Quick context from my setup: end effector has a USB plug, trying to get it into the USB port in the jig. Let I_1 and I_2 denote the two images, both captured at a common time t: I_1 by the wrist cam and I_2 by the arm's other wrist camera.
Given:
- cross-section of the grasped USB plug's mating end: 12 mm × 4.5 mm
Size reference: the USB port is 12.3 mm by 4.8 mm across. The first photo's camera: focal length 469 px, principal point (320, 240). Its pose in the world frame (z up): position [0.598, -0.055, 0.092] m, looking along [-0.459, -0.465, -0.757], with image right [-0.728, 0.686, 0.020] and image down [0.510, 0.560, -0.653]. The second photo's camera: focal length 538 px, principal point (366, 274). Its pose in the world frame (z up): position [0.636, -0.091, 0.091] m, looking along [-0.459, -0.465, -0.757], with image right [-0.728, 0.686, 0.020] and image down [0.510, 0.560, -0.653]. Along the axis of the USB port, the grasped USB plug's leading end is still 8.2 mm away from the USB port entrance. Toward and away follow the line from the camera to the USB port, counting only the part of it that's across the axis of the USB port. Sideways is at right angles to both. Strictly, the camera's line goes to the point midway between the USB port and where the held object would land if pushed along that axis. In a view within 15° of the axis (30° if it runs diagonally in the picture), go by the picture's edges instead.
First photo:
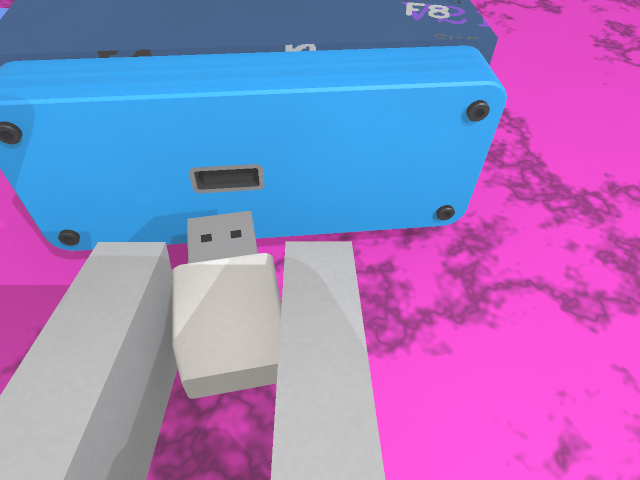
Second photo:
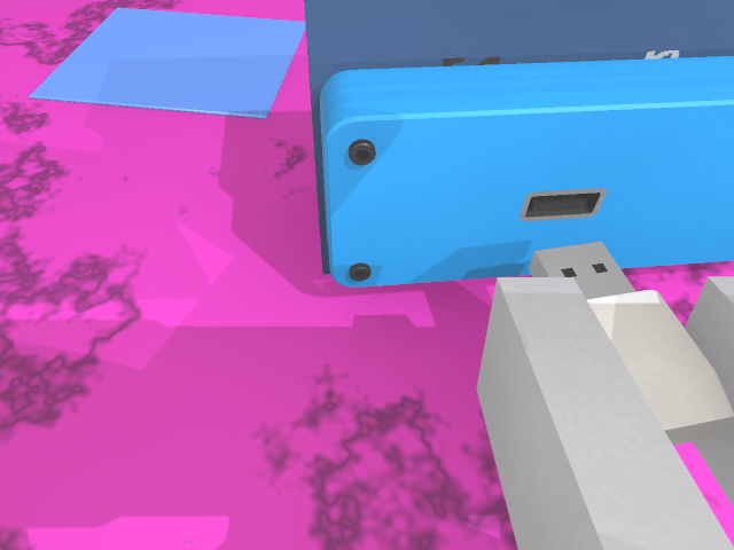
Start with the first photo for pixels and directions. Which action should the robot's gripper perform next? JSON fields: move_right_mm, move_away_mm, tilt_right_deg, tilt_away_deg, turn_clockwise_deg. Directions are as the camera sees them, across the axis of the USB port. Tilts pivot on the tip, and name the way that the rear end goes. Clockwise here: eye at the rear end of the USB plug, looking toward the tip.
{"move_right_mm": 1.0, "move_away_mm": -3.7, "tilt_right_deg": -5, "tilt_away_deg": 1, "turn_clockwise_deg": 0}
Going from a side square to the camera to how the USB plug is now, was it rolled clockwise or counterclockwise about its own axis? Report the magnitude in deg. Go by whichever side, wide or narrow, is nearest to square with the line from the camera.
4 degrees counterclockwise
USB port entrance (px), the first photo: (227, 178)
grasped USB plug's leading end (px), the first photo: (220, 221)
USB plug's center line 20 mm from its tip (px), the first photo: (228, 309)
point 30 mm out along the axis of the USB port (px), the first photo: (223, 307)
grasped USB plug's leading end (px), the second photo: (564, 254)
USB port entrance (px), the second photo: (562, 205)
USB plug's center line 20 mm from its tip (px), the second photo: (625, 354)
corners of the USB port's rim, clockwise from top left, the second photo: (531, 196), (601, 192), (591, 213), (524, 217)
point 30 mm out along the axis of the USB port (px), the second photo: (638, 352)
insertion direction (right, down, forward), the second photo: [-0.11, -0.75, 0.65]
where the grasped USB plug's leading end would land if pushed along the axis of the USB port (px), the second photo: (548, 220)
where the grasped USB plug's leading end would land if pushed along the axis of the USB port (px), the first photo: (222, 192)
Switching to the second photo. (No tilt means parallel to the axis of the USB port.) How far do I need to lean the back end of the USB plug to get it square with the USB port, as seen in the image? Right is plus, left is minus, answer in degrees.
-5°
